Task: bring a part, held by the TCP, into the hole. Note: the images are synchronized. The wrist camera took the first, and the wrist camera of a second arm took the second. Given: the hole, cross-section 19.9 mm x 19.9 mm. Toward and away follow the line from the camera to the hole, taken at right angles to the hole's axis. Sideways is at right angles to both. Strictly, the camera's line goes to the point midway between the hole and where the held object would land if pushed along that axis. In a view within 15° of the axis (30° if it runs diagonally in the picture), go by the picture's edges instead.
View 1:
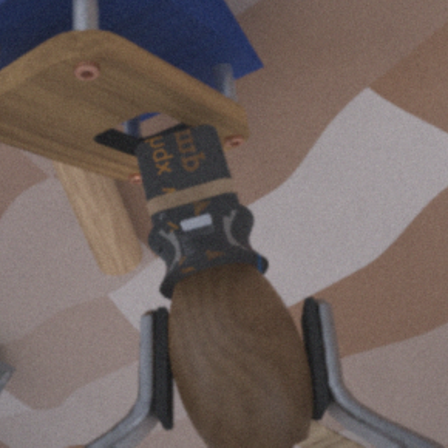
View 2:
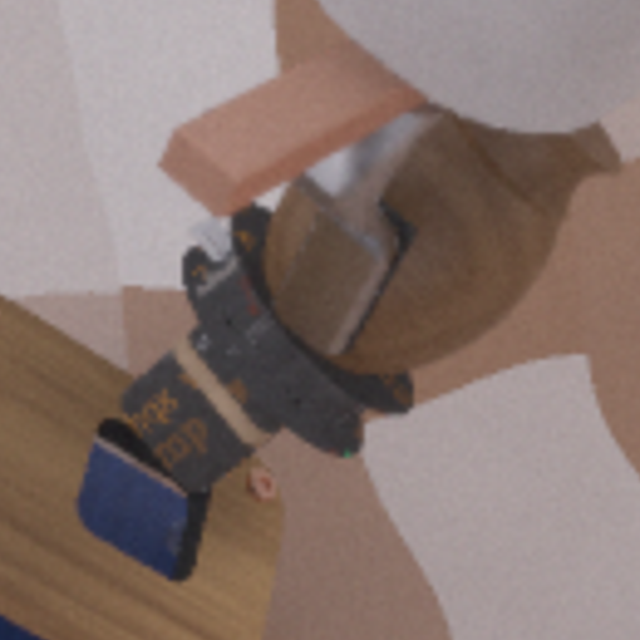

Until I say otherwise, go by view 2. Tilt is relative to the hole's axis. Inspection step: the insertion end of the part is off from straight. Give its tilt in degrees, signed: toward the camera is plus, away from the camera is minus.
7.7°
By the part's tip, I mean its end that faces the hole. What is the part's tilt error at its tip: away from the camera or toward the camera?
The tip is off by 7.7° toward the camera.
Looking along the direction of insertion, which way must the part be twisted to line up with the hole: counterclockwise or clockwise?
counterclockwise
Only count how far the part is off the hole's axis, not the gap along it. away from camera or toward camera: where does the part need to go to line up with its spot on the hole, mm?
toward camera, 7.1 mm
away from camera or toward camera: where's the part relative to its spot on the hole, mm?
away from camera, 7.1 mm
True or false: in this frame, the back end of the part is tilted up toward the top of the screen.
True
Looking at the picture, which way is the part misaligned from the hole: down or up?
Up
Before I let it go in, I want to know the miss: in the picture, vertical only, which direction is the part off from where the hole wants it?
Up
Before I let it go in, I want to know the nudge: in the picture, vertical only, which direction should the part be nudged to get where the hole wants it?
Down
